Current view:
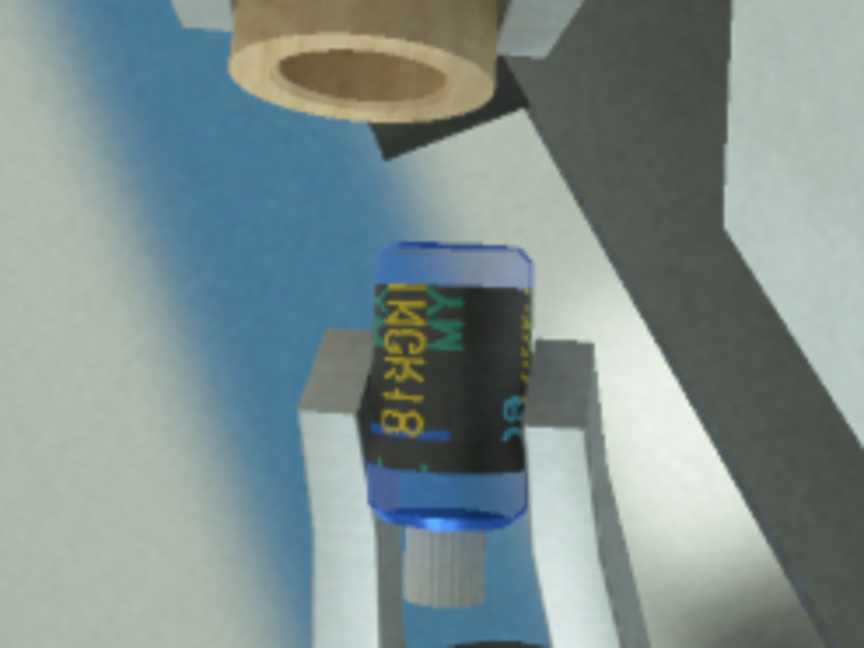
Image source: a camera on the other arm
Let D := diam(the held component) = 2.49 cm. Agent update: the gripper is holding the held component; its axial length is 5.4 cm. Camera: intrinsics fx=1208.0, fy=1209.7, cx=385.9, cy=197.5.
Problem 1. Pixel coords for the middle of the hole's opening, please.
(361, 82)

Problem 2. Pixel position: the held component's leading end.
(455, 246)

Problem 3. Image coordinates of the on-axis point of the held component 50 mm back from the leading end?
(444, 571)

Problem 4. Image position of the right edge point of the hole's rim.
(445, 88)

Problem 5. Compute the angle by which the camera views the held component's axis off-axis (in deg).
87°

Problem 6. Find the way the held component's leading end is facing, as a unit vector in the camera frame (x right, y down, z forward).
[0.04, -1.00, 0.09]

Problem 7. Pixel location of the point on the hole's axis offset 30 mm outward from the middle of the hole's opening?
(345, 267)

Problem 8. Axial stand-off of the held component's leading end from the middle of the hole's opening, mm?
24.6 mm

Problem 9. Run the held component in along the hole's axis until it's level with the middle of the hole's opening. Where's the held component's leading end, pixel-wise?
(464, 97)

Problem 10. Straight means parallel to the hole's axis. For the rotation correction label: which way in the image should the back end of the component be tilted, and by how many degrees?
Left, 2°

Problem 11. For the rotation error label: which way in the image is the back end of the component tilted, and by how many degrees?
Right, 2°

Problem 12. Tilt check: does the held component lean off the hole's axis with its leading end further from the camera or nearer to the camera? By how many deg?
nearer, 8°

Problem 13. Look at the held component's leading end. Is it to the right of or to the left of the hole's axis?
right

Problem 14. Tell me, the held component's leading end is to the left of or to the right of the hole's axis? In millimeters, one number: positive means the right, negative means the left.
16.7

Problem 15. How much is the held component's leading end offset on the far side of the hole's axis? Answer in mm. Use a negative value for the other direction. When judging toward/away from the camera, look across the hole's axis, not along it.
4.0

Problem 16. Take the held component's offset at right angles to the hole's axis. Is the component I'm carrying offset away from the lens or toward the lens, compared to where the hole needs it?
It's offset away from the lens.

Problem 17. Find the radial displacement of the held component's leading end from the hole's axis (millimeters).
17.2 mm
